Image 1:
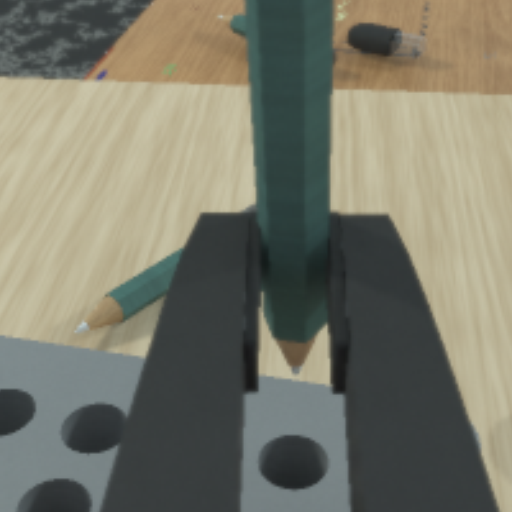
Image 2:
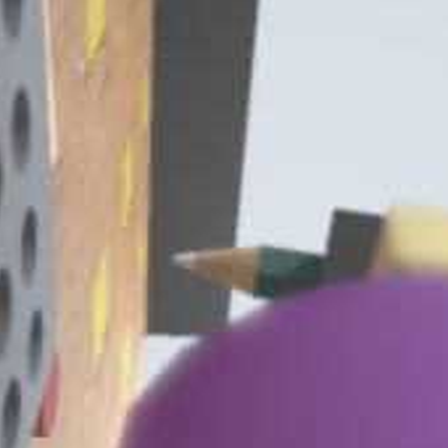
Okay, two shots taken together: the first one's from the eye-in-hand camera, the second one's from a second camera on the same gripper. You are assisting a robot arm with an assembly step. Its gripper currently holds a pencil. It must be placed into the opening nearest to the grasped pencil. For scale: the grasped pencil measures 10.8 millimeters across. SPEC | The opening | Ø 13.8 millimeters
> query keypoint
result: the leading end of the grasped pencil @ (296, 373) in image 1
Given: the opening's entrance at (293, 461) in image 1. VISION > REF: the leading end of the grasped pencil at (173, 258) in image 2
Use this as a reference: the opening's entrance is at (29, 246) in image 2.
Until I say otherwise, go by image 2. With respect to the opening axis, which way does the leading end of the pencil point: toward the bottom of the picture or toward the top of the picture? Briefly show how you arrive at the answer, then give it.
Leading end at (173, 258)
20 mm back along its center line: (287, 276)
If it were straight, that would be at (287, 265)
The difference has a component of 10.6 px toward the bottom of the picture
At about 5.67 px/mm, that's 10.6 / 5.67 = 1.9 mm
Its rear end leans asin(1.9 / 20) = 5° that way, so its leading end points toward the top of the picture
Answer: up

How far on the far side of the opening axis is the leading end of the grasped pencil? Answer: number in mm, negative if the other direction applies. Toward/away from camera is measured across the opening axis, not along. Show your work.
Image 2: leading end at (173, 258), opening at (29, 246)
Image 1: leading end at (296, 373), opening at (293, 461)
Let g be the gap along the axis, d the offset away from image 2's camera, and s the offset downward in image 2
s ≈ 0.6 mm
In image 2 it looks 23.5 mm out along the axis: 0.98 g + 0.19 d = 23.5
In image 1 it looks 0.1 mm across the axis (right is positive): 0.63 d + 0.78 s = 0.1
Solving: g = 24.1 mm, d = -0.6 mm
Answer: -0.6

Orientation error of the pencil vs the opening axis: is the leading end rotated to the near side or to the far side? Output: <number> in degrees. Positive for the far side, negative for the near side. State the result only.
9
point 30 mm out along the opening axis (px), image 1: (296, 344)
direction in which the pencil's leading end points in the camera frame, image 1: [0.05, 0.69, 0.72]
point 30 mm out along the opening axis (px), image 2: (208, 257)
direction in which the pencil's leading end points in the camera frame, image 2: [-0.99, -0.15, -0.02]
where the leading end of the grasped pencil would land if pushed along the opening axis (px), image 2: (28, 250)
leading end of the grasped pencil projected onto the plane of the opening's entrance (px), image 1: (293, 464)

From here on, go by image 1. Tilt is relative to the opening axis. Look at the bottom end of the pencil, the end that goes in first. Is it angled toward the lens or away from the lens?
away

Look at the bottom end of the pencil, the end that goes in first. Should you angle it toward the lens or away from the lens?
toward
